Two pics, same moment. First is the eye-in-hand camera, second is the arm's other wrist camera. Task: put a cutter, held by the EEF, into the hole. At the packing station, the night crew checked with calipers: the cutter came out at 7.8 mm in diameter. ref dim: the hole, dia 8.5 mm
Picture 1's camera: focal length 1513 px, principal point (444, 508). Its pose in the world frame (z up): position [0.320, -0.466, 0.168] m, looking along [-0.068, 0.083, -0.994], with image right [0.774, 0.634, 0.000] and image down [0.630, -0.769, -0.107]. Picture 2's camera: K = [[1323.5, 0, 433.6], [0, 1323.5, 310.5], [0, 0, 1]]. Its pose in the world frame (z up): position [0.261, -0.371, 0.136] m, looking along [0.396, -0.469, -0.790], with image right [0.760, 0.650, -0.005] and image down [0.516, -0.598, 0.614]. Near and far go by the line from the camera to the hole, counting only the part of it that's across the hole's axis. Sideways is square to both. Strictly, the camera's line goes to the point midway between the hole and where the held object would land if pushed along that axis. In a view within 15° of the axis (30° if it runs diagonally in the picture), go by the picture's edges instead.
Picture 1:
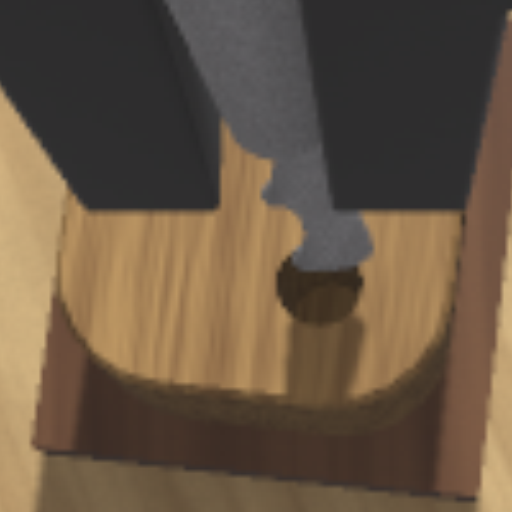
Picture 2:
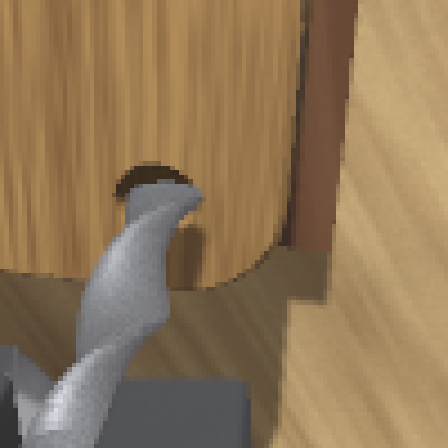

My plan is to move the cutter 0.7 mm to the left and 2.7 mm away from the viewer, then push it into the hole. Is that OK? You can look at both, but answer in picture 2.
Yes. It's already straight, so go ahead.
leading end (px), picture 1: (333, 252)
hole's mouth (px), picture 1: (319, 283)
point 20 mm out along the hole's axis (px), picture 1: (299, 223)
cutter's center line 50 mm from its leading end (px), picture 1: (251, 35)
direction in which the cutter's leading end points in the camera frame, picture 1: [0.03, 0.11, 0.99]
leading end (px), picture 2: (165, 197)
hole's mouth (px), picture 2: (157, 199)
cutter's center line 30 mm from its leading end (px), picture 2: (93, 400)
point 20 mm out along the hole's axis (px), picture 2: (119, 322)
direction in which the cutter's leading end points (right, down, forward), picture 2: [0.04, -0.61, 0.79]
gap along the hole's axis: 3.0 mm
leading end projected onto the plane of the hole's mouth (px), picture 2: (170, 180)
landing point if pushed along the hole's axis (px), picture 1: (335, 261)
